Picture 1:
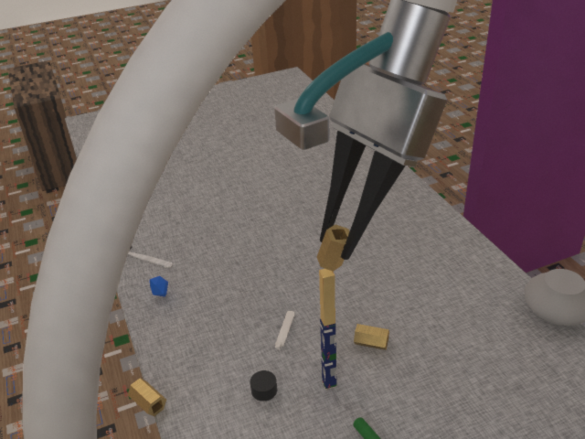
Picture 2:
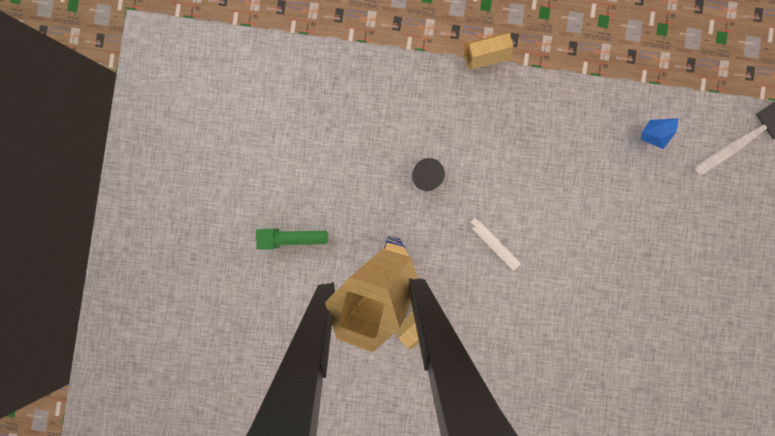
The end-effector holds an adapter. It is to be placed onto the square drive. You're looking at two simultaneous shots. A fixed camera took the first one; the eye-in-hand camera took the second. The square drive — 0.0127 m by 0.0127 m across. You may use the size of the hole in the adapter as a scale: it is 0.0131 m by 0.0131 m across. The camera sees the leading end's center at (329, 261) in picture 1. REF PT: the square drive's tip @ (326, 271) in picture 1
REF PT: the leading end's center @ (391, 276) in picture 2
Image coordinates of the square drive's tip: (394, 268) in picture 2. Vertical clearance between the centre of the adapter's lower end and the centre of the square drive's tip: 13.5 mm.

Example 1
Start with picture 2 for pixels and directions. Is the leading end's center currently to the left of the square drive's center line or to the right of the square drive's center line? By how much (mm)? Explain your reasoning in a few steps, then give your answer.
Leading end at (391, 276), square drive at (394, 268)
Gap along the axis ≈ 13.5 mm
Pushed straight on, it lands at (391, 271)
Its miss has a component of 3.6 px left
Scale that way ≈ 2.11 px/mm
Offset = 3.6 / 2.11 = 1.7 mm
=> Left, 1.7 mm

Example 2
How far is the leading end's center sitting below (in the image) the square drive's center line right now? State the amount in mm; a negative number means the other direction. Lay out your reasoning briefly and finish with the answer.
Leading end at (391, 276), square drive at (394, 268)
Gap along the axis ≈ 13.5 mm
Pushed straight on, it lands at (391, 271)
Its miss has a component of 3.8 px toward the bottom of the picture
Scale that way ≈ 2.11 px/mm
Offset = 3.8 / 2.11 = 1.8 mm
=> 1.8

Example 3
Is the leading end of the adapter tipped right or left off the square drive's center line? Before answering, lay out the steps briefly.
Leading end at (391, 276)
30 mm back along its center line: (369, 304)
If it were straight, that would be at (391, 291)
The difference has a component of 21.6 px left
At about 2.89 px/mm, that's 21.6 / 2.89 = 7.5 mm
Its tail end leans asin(7.5 / 30) = 14° that way, so its leading end points right
=> Right

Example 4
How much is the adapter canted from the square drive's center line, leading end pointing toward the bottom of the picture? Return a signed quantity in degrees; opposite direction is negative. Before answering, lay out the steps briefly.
Leading end at (391, 276)
30 mm back along its center line: (369, 304)
If it were straight, that would be at (391, 291)
The difference has a component of 13.8 px toward the bottom of the picture
At about 2.89 px/mm, that's 13.8 / 2.89 = 4.8 mm
Its tail end leans asin(4.8 / 30) = 9° that way, so its leading end points toward the top of the picture
=> -9
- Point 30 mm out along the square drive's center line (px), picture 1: (326, 248)
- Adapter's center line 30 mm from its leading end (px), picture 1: (337, 240)
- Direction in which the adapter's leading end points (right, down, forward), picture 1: [-0.22, 0.70, 0.68]
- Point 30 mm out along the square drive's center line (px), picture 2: (395, 279)
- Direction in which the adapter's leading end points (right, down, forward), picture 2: [0.26, -0.15, 0.95]
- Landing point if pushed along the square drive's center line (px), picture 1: (329, 271)

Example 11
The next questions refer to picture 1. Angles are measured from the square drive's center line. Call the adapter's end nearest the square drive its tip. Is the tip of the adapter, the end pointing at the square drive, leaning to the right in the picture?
No

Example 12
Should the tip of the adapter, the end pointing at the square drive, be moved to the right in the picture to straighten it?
Yes
